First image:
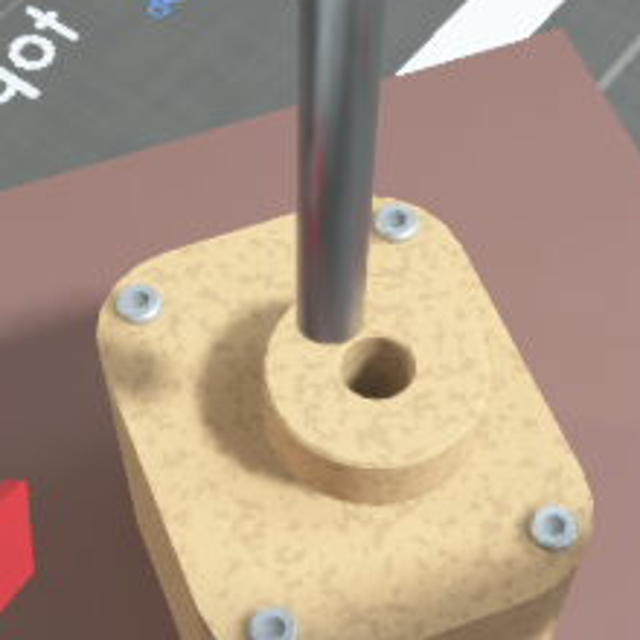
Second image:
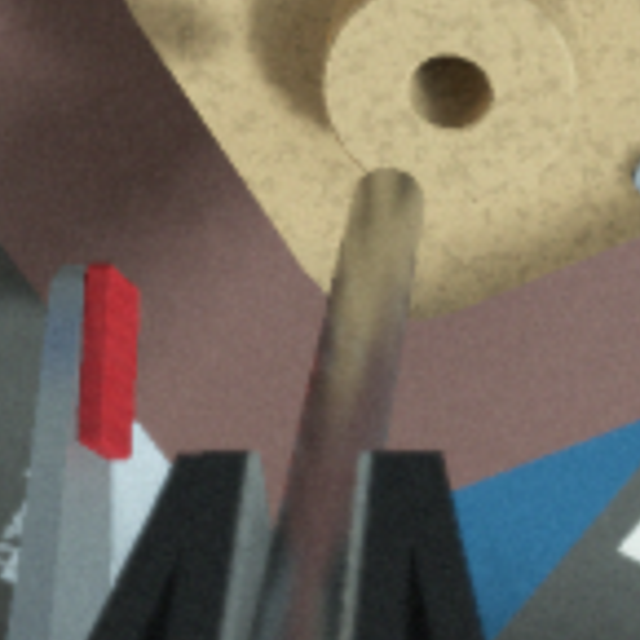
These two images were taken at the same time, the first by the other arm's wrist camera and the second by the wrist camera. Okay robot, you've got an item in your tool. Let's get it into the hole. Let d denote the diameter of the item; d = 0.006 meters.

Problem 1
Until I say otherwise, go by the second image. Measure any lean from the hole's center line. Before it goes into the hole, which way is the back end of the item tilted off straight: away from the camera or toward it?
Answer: The back end is tilted 9° toward the camera.
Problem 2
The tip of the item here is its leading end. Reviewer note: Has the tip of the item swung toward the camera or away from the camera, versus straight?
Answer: The tip has swung 9° away from the camera.
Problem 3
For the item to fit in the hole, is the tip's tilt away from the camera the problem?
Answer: Yes
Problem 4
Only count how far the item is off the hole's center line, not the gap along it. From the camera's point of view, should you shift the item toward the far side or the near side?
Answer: The near side
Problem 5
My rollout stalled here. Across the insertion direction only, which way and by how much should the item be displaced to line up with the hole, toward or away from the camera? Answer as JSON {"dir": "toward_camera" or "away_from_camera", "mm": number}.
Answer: {"dir": "toward_camera", "mm": 3.8}
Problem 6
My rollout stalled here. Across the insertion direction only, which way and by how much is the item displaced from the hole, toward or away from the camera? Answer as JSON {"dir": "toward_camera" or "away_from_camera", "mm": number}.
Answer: {"dir": "away_from_camera", "mm": 3.8}
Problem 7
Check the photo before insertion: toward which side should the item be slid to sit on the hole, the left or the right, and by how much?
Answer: The right, 3.8 mm
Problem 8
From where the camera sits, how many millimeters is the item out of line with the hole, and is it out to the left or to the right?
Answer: 3.8 mm, to the left
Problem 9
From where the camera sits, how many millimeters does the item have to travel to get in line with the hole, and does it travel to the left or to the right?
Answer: 3.8 mm, to the right
